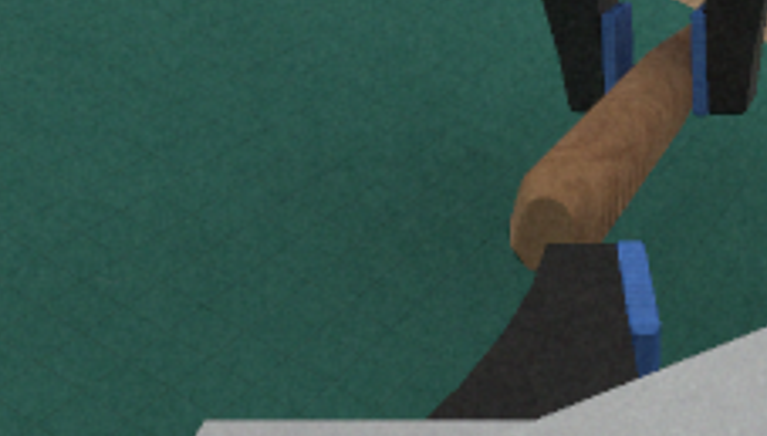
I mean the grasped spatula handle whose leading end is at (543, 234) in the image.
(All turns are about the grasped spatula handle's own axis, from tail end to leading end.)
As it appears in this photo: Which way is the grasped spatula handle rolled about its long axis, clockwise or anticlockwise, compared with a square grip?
Clockwise
